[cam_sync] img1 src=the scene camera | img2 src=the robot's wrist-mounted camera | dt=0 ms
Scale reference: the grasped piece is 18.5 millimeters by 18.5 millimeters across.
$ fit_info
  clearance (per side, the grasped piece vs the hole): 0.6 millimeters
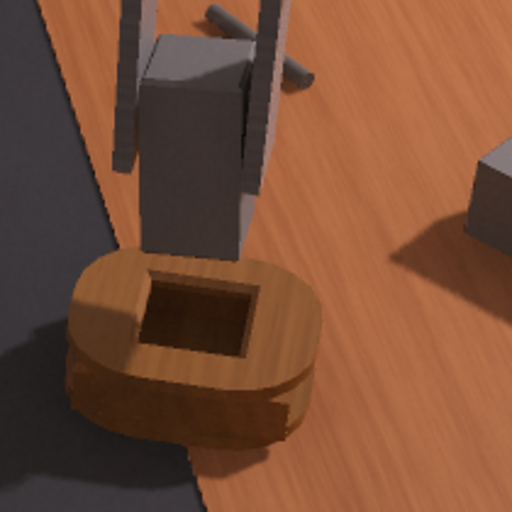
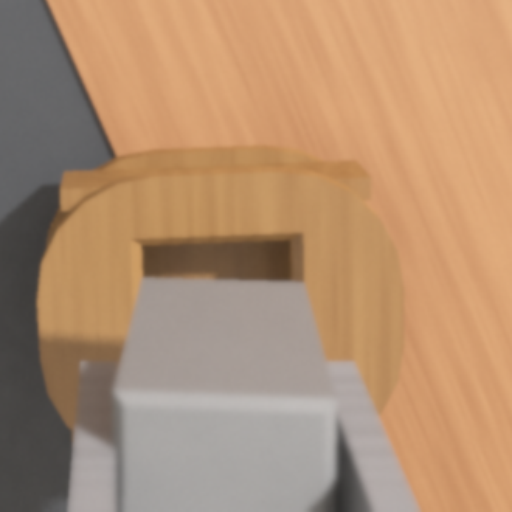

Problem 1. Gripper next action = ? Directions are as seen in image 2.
Swing the grasped piece's rear end 3.9° right and 5.2° away from the camera, pivoting on its tip. Turn it 2.3° counterclockwise, as seen from its rear end. Shift the grasped piece 0.7 mm right and 2.5 mm away from the camera. Then push it straight in.
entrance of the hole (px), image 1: [195, 313]
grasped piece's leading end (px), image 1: [198, 233]
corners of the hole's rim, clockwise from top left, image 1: [152, 274], [252, 288], [239, 353], [136, 337]
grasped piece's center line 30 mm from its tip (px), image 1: [199, 88]
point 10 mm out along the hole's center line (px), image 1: [199, 271]
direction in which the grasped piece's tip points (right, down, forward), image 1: [0.02, 0.76, 0.65]
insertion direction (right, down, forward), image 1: [-0.05, 0.70, 0.72]
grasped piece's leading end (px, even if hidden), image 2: [221, 356]
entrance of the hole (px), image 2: [219, 318]
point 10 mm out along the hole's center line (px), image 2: [226, 350]
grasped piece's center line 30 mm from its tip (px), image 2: [222, 475]
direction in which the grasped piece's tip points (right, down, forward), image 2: [0.09, -0.07, 0.99]
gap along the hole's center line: 16.9 mm
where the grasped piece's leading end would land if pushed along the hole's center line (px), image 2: [210, 301]
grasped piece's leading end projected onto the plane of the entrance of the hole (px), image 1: [191, 304]
